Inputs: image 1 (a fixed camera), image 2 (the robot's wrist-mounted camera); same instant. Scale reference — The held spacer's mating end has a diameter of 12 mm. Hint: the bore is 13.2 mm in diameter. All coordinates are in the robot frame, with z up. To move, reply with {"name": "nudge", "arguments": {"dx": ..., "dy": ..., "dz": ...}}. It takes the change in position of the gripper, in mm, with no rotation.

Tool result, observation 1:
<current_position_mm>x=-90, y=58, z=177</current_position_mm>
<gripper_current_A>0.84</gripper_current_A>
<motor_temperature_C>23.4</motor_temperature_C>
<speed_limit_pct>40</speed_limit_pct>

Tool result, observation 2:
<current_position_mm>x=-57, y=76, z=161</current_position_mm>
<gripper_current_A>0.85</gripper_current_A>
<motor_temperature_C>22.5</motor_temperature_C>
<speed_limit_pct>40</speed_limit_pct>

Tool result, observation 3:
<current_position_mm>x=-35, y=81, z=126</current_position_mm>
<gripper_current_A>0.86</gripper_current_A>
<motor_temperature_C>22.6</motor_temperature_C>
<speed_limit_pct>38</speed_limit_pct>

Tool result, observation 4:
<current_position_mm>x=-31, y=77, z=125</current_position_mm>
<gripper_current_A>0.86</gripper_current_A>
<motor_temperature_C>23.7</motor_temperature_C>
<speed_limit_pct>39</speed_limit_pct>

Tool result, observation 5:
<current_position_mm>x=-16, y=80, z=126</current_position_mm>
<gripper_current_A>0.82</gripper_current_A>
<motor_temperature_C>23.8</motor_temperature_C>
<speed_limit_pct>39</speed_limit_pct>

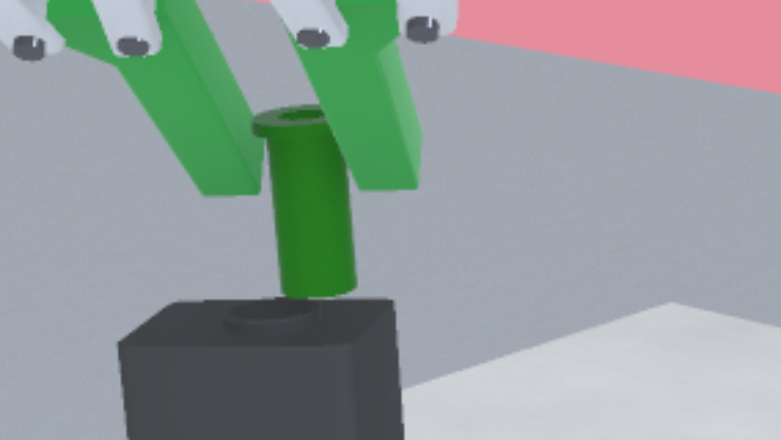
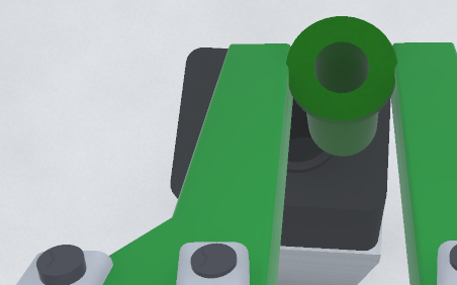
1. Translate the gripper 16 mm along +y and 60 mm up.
{"name": "nudge", "arguments": {"dx": 0, "dy": 16, "dz": 60}}
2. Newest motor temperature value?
23.8 C
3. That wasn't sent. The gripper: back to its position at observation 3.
{"name": "nudge", "arguments": {"dx": -19, "dy": 1, "dz": 0}}
